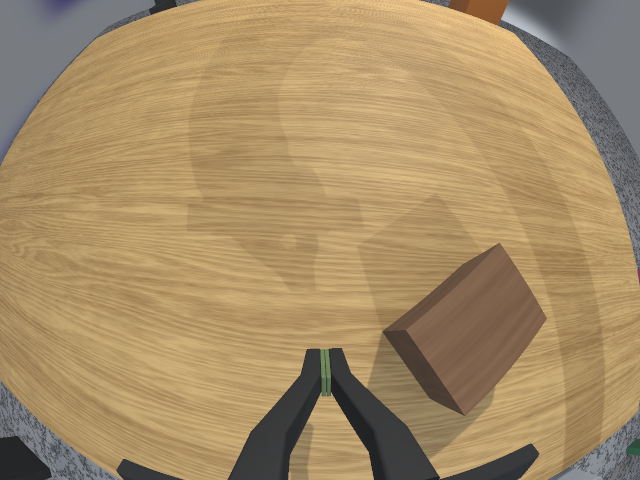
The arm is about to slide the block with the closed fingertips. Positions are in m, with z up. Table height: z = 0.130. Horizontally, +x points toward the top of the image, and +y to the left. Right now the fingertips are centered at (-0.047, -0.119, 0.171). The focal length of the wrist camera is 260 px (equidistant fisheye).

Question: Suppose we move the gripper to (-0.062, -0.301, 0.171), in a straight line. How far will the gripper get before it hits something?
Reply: About 0.039 m

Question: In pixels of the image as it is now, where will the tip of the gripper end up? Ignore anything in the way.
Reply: (573, 339)

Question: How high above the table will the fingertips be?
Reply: 0.041 m

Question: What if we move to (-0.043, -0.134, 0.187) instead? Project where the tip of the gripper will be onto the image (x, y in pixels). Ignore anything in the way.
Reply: (359, 352)

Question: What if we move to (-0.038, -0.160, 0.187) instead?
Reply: (415, 336)

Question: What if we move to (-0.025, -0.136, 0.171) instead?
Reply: (357, 312)
